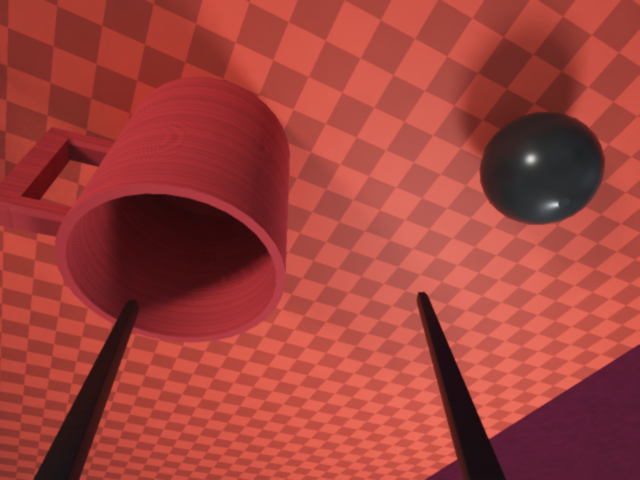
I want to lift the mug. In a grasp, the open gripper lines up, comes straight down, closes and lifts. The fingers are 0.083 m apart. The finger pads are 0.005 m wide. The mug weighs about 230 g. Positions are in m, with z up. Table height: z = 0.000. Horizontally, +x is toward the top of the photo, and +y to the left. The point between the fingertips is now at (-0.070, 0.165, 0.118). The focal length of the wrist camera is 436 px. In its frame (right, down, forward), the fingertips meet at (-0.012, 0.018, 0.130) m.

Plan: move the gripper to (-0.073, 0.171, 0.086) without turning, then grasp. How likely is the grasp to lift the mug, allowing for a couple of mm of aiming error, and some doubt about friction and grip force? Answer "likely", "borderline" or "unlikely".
borderline

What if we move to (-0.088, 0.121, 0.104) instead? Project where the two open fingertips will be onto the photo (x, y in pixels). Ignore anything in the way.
(290, 304) and (524, 297)

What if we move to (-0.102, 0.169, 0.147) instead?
(125, 453) and (406, 443)

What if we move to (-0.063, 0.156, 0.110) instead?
(169, 271) and (445, 263)

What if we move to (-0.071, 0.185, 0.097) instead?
(95, 261) and (345, 255)

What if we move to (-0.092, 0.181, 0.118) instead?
(107, 349) and (360, 341)
